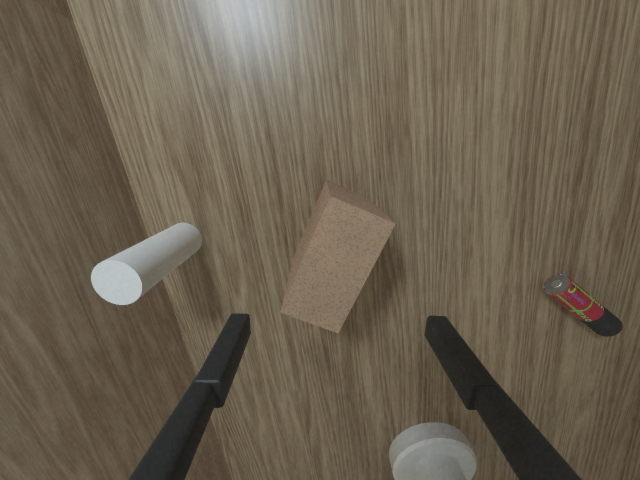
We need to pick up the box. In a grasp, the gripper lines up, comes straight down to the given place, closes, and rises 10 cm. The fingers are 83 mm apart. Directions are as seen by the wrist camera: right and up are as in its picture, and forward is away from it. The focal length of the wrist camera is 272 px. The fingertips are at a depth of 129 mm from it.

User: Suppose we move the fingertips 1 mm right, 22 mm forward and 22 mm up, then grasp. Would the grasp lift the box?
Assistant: Yes
